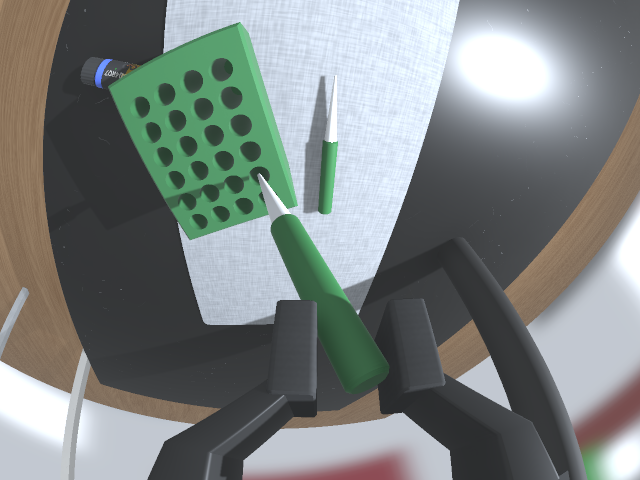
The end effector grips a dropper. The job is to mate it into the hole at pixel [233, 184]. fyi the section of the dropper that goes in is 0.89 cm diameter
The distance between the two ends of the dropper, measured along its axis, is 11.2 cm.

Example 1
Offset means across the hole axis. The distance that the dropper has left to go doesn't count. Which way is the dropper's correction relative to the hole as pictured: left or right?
Left
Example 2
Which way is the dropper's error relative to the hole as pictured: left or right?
Right
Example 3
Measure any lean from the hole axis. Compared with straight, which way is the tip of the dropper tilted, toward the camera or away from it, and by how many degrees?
Away from the camera, 4°
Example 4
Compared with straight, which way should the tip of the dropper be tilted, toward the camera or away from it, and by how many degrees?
Toward the camera, 4°
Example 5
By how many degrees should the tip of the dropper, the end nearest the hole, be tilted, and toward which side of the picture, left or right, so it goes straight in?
11° to the right
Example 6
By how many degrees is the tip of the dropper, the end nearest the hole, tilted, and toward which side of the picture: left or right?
11° to the left
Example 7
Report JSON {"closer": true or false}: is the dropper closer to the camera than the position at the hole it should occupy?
{"closer": true}
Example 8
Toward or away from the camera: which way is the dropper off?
Toward the camera
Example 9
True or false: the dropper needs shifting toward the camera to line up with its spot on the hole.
False
